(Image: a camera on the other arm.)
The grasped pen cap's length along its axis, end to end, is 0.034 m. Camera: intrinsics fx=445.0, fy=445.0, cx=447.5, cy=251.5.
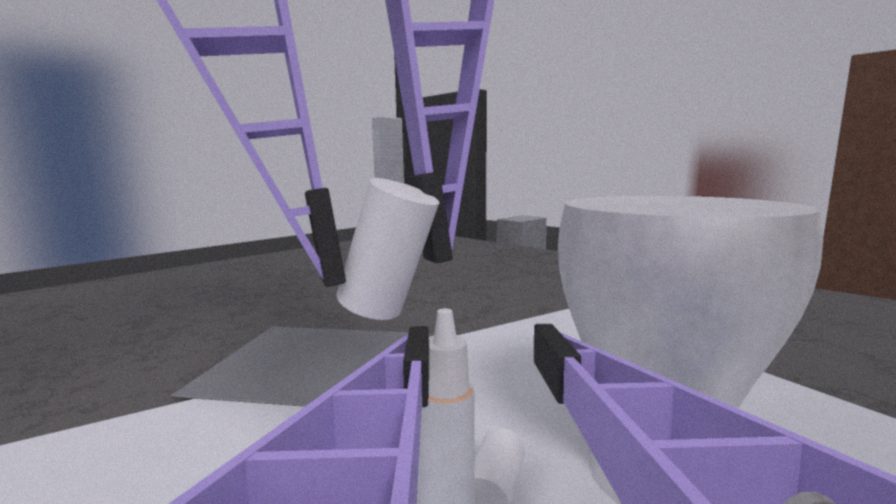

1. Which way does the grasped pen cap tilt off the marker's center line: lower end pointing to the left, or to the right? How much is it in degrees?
Left, 19°

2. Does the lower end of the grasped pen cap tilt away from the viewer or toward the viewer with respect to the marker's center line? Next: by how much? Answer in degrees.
Away, 9°

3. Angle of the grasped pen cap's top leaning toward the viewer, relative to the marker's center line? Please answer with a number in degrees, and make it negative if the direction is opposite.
9

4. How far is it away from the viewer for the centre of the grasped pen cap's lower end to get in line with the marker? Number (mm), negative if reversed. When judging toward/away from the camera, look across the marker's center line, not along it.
5

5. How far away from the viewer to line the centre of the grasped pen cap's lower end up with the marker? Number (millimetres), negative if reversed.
5
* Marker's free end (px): x=444, y=311
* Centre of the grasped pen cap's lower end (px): x=369, y=302
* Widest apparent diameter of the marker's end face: 15 px
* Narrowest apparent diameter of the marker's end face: 5 px
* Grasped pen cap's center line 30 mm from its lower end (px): x=400, y=204
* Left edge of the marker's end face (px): x=437, y=311
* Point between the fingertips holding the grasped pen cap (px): x=388, y=270
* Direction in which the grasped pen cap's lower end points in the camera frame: [-0.33, 0.90, 0.29]
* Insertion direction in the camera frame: [0.01, 0.98, 0.20]
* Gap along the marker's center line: 5 mm
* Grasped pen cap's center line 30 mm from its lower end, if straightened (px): x=363, y=196
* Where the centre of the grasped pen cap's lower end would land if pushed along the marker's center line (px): x=370, y=320
